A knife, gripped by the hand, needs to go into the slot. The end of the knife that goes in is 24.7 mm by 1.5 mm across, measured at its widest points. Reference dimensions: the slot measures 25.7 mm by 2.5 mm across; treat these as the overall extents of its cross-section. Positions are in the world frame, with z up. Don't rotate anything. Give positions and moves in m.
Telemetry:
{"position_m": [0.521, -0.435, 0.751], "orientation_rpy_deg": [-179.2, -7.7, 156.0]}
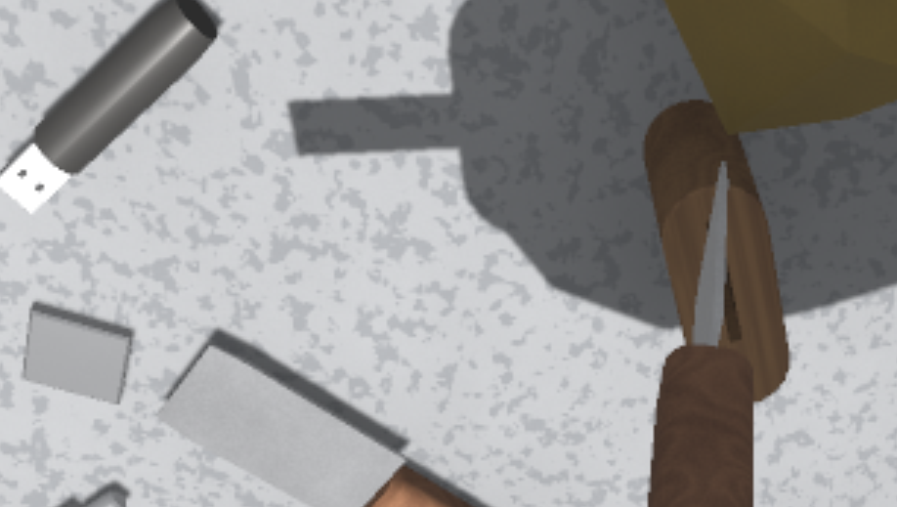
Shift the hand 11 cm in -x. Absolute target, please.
[0.411, -0.435, 0.751]

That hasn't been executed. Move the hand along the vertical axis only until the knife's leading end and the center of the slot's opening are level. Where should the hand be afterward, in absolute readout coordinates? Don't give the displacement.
[0.521, -0.435, 0.746]

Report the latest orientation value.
[-179.2, -7.7, 156.0]
